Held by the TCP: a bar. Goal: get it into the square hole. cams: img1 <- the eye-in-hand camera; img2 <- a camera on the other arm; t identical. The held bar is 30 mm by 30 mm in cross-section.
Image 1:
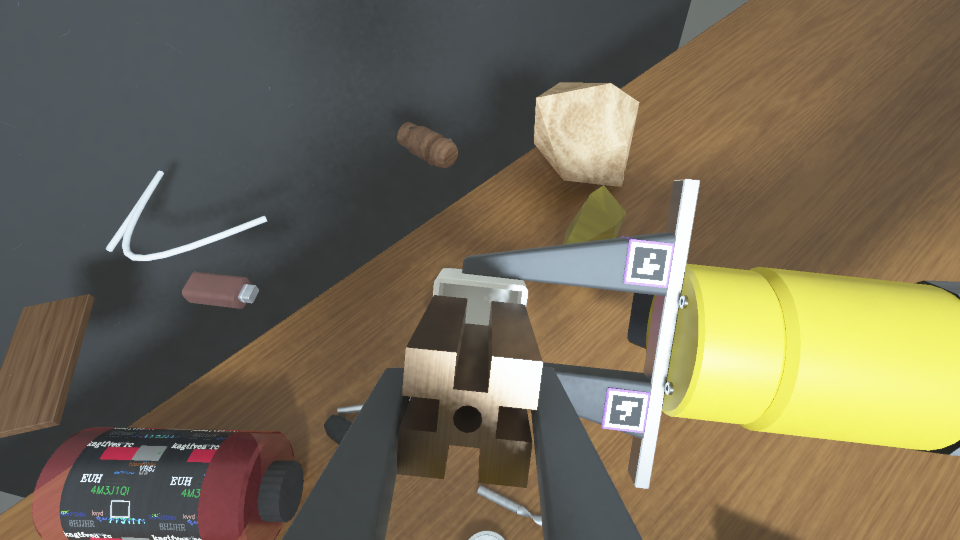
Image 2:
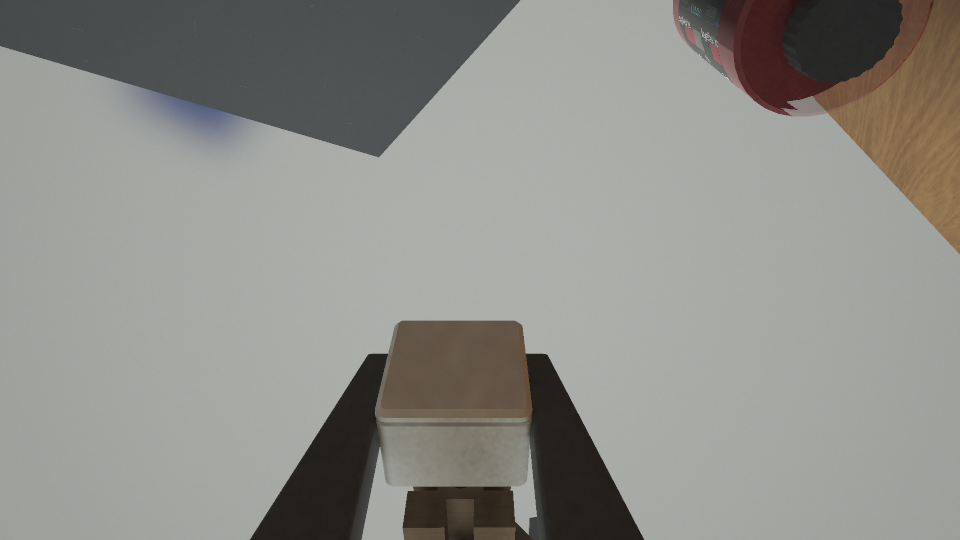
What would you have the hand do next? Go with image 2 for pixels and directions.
It's lined up and straight, so push it straight in.

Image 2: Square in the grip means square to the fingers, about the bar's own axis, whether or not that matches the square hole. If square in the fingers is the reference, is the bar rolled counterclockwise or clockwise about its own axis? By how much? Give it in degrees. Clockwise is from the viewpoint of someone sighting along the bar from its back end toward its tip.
clockwise, 7 deg
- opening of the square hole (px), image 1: (476, 327)
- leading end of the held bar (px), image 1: (474, 343)
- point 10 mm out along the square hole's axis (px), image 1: (475, 334)
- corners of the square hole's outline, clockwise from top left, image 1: (439, 282), (522, 291), (513, 370), (432, 362)
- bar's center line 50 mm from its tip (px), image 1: (468, 407)
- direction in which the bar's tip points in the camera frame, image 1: [0.02, -0.15, 0.99]
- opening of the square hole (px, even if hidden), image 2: (458, 430)
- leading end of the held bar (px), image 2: (460, 478)
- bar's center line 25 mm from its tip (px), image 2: (462, 529)
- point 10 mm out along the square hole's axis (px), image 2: (459, 455)
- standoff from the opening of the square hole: 0.0202 m
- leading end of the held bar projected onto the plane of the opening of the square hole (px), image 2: (459, 430)
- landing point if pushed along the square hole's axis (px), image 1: (476, 327)
